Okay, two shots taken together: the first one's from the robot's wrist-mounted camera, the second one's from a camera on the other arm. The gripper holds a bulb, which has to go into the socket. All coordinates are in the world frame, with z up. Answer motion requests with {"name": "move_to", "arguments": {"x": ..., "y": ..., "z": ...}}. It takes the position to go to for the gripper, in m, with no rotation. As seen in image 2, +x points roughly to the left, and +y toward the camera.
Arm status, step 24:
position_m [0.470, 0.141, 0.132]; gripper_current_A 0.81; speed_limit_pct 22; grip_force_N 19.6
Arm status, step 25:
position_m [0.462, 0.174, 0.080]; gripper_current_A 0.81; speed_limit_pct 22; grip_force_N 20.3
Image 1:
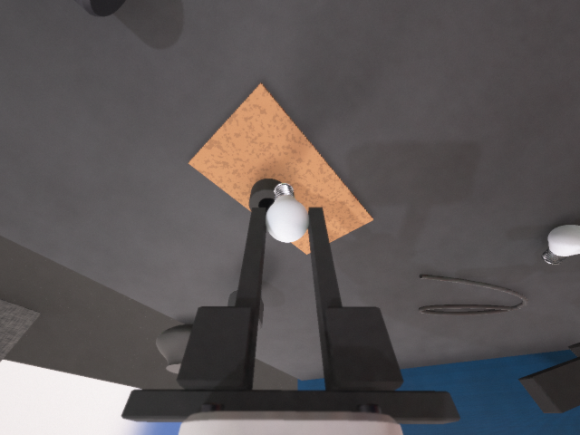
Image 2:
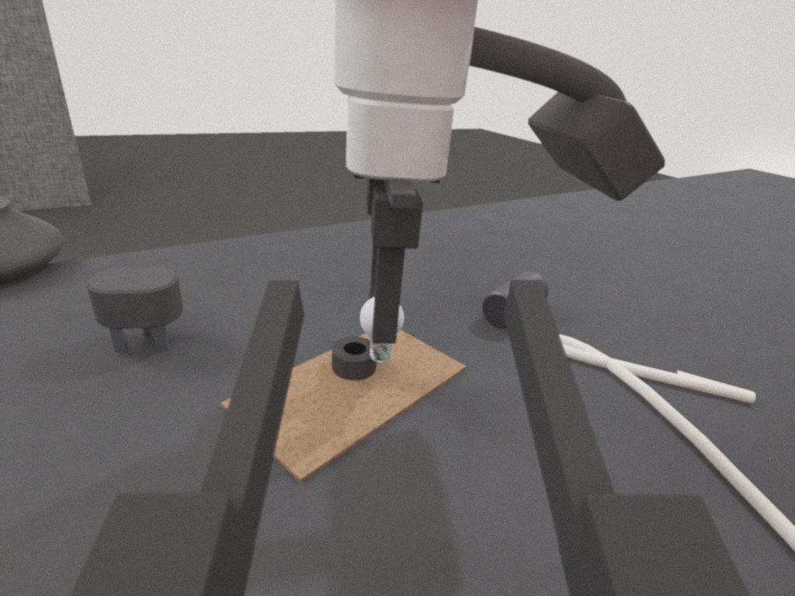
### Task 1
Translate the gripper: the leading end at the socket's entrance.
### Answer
{"name": "move_to", "arguments": {"x": 0.478, "y": 0.167, "z": 0.078}}
